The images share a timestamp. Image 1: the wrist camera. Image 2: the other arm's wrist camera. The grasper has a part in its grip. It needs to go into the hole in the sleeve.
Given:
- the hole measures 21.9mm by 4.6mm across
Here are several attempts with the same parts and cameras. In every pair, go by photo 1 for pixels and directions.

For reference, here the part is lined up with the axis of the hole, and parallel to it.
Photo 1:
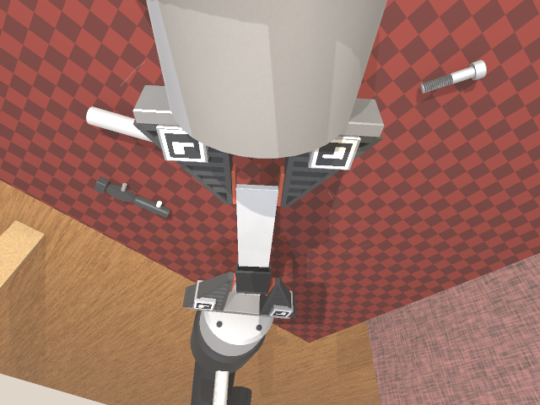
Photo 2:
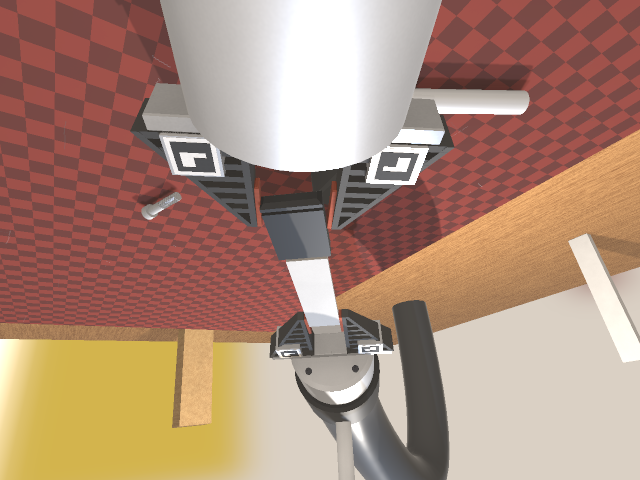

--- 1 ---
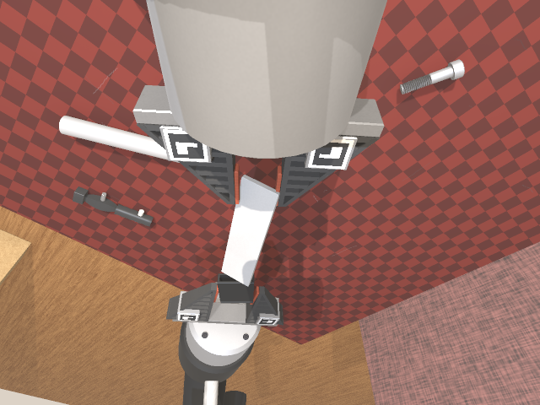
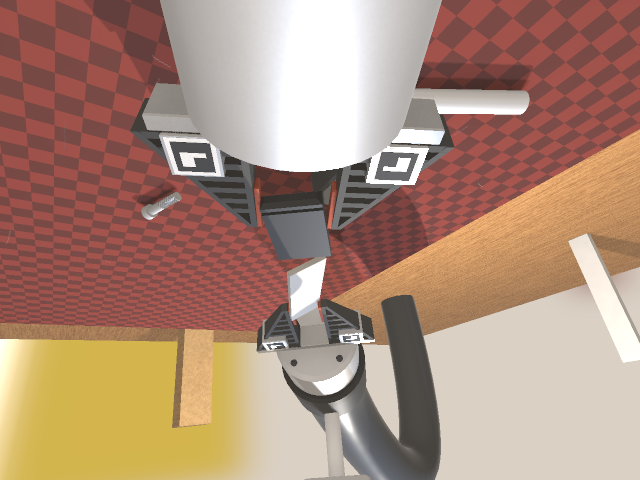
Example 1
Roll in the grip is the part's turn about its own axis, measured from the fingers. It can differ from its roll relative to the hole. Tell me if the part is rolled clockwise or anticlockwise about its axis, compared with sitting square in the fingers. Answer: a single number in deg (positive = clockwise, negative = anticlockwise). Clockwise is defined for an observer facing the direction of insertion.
26

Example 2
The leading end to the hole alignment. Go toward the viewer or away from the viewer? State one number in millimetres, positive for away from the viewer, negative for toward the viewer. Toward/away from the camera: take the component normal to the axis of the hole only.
2.8

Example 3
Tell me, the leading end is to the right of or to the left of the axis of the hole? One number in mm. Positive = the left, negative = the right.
0.1

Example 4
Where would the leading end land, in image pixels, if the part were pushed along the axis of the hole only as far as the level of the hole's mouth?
[235, 282]

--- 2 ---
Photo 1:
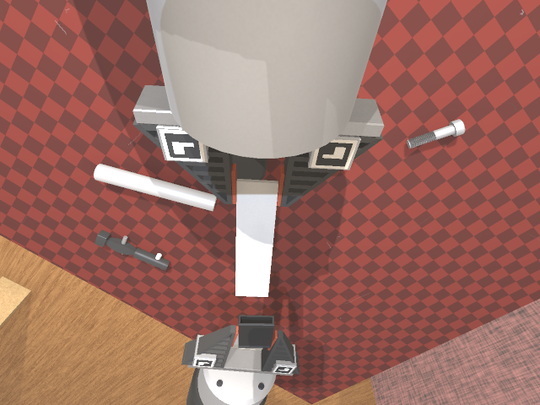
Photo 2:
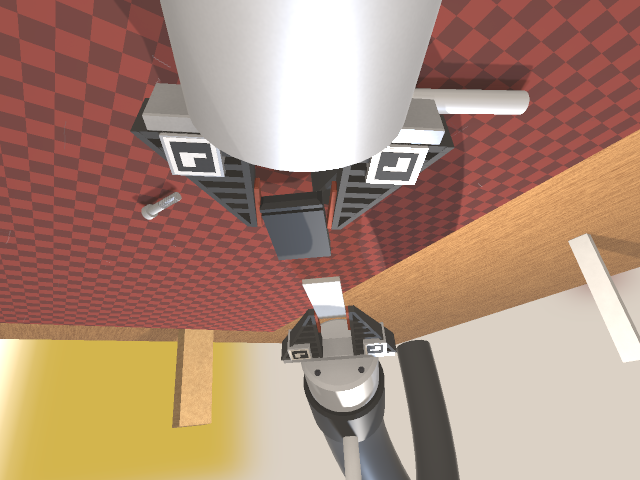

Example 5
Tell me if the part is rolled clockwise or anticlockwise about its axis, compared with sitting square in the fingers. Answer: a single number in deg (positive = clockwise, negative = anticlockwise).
0

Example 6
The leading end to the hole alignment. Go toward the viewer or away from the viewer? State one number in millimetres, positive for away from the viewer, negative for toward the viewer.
-1.1

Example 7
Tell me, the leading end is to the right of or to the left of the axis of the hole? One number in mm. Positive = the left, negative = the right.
4.0

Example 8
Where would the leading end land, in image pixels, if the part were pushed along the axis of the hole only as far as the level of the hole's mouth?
[250, 318]
